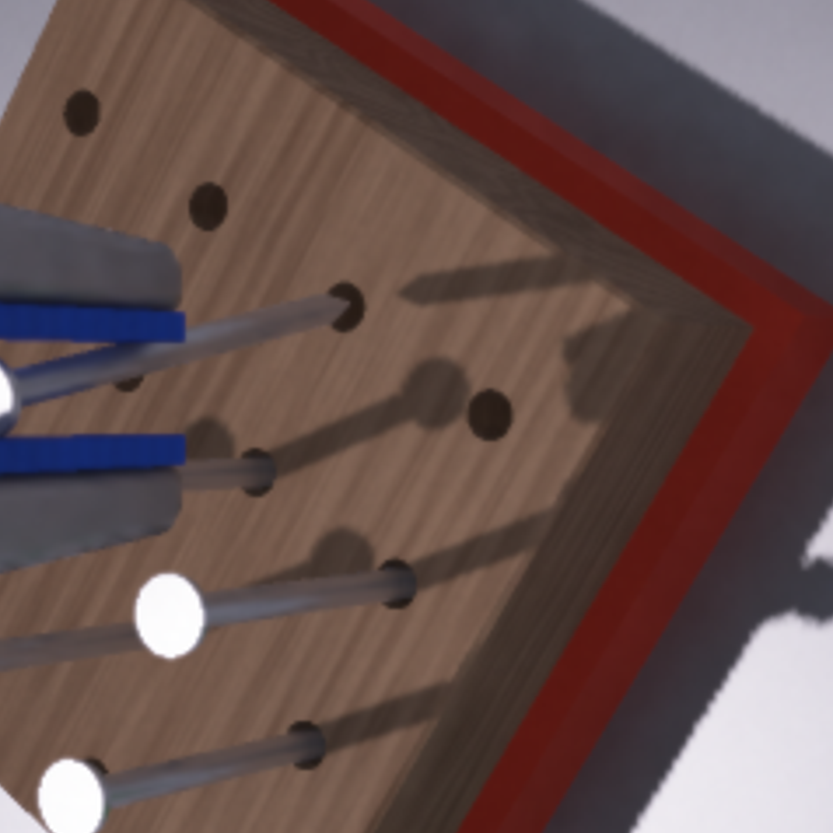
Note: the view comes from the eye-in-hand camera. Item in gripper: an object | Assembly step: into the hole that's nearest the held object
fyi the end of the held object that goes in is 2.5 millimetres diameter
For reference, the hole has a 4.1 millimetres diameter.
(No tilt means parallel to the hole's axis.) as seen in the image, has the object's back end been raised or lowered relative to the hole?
it's been lowered.
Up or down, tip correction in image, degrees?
Down 9.3°
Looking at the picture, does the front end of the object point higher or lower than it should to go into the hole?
higher
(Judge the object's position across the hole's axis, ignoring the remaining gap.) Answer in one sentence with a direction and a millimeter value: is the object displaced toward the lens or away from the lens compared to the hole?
It is displaced 3 mm toward the lens.
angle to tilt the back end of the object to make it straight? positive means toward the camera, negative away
-2.1°
